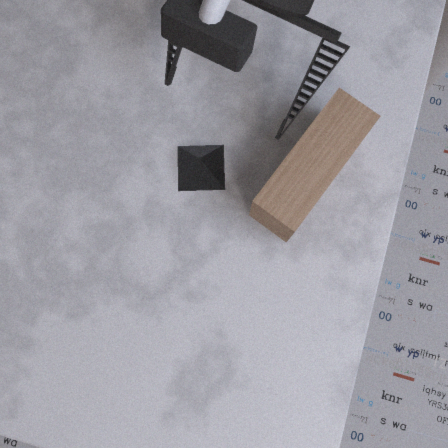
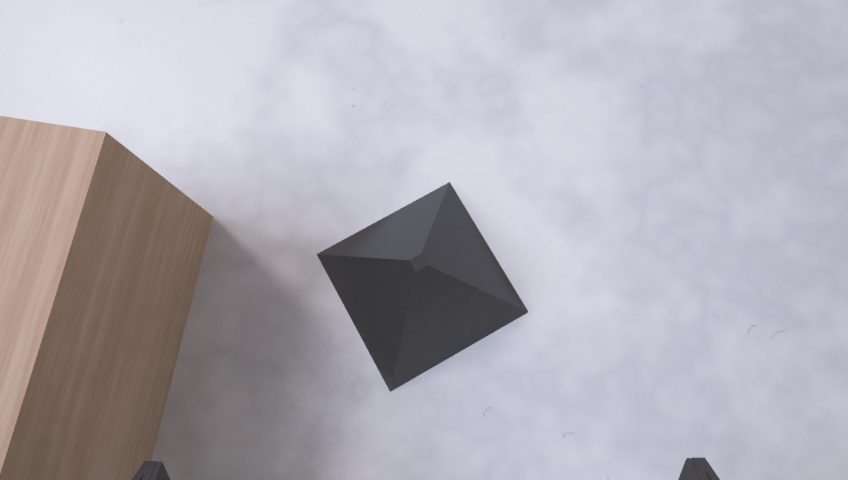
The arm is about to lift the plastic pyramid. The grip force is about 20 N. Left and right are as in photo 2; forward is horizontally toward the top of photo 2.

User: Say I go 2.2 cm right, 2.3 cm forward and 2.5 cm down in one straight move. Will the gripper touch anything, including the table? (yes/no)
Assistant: no
